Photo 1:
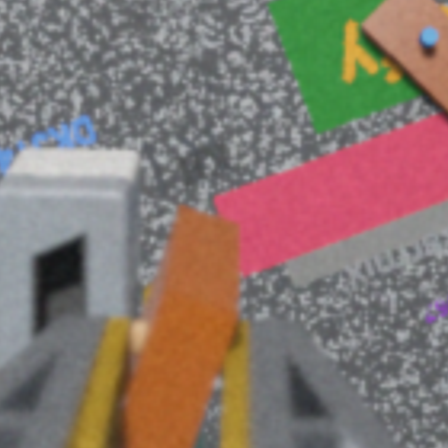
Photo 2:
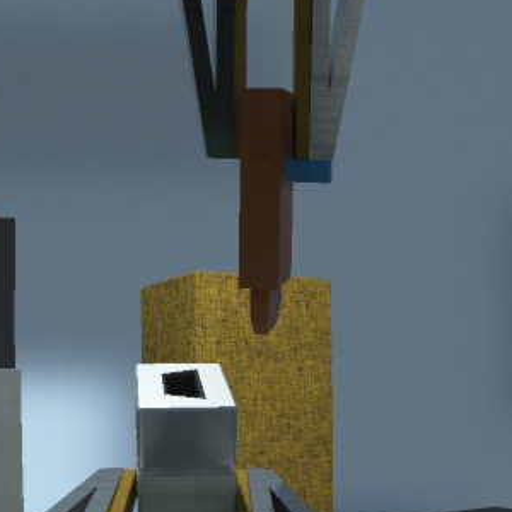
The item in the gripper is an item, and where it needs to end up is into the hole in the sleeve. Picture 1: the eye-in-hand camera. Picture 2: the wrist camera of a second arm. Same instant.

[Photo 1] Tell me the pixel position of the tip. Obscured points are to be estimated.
[188, 265]

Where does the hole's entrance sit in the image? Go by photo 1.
[59, 313]

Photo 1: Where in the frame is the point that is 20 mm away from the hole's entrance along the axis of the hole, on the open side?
[36, 375]

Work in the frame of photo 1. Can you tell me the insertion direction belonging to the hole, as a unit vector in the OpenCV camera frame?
[0.01, -0.20, 0.98]

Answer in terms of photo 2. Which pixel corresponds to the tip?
[265, 329]

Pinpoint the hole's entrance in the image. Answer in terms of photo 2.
[182, 383]

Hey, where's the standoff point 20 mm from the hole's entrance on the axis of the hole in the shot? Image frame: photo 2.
[182, 251]

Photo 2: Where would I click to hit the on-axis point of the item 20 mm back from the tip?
[267, 202]

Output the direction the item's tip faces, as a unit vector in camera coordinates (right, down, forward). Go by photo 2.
[-0.01, 0.96, 0.29]

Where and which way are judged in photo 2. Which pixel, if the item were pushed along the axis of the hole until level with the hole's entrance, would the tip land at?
[264, 370]

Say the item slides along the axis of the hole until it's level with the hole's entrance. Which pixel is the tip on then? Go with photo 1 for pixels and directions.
[190, 248]

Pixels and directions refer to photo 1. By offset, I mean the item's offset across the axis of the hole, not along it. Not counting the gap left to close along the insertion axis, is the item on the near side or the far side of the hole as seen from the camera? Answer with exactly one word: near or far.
near

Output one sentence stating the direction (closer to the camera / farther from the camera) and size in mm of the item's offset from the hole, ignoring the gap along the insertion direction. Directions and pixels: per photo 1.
The item is 10.3 mm closer to the camera.

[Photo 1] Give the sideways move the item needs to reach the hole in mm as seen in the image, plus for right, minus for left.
-11.3 mm

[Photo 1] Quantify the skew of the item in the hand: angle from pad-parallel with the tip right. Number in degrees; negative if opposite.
0

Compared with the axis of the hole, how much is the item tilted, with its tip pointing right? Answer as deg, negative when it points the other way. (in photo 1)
0

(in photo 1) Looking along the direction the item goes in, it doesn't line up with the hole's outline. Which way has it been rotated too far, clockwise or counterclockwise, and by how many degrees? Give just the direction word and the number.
clockwise 17

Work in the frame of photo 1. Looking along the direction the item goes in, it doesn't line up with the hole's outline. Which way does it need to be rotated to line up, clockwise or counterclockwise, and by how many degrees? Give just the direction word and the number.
counterclockwise 17

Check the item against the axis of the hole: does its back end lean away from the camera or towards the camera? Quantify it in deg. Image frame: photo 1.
0°

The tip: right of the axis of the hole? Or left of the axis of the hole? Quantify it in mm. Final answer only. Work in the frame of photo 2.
12.7 mm right

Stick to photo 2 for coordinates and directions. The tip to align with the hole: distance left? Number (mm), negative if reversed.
+12.7

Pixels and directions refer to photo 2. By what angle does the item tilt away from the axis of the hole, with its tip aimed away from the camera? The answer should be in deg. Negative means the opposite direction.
0
